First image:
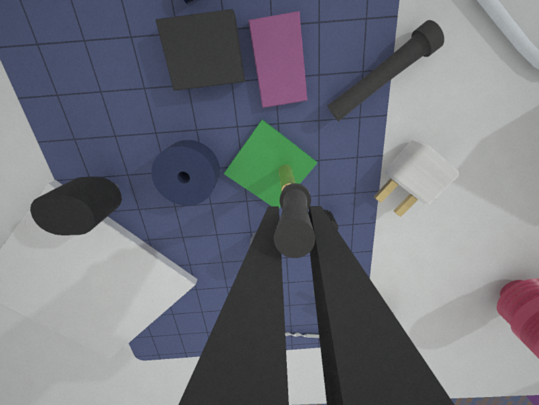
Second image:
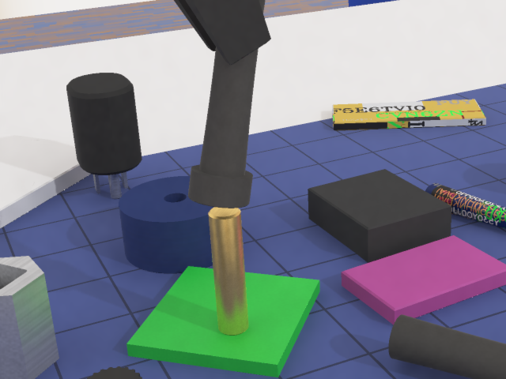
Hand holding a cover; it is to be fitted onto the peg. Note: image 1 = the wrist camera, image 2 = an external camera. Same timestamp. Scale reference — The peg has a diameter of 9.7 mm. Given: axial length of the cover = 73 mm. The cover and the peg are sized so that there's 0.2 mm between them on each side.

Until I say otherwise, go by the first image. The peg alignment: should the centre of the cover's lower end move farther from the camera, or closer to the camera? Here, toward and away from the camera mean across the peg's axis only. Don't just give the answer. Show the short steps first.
The first image: leading end at [295, 197], peg at [289, 191]
The second image: leading end at [218, 200], peg at [224, 210]
Let g be the gap along the axis, d the offset away from the first image's camera, and s the offset to the right in the first image
s ≈ 2.5 mm
In the first image it looks 4.7 mm out along the axis: 0.39 g + 0.92 d - 0.02 s = 4.7
In the second image it looks 3.2 mm out along the axis: 0.91 g - 0.2 d - 0.36 s = 3.2
Solving: g = 5.2 mm, d = 3.0 mm
Answer: closer
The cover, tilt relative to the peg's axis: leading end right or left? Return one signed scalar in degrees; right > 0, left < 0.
3
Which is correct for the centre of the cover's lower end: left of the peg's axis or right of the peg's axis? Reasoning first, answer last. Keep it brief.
Leading end at [295, 197], peg at [289, 191]
Gap along the axis ≈ 5.2 mm
Pushed straight on, it lands at [294, 194]
Its miss has a component of 4.1 px right
Scale that way ≈ 1.64 px/mm
Offset = 4.1 / 1.64 = 2.5 mm
Answer: right
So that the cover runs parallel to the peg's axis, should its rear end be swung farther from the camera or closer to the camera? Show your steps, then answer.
If it were straight, the cover would be seen about 25° from end-on
It's seen about 10° from end-on
Its rear end leans 25 - 10 = 15° closer to the camera, so its leading end points farther from the camera
Answer: farther
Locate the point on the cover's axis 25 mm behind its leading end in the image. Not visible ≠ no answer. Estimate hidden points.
[295, 206]
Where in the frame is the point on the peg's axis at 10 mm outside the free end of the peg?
[290, 197]
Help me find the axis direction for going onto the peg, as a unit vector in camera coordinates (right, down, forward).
[-0.03, -0.42, 0.91]
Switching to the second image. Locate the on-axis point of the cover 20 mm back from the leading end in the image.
[226, 132]
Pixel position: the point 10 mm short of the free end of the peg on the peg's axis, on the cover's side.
[221, 179]
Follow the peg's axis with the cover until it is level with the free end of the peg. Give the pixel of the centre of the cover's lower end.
[220, 216]
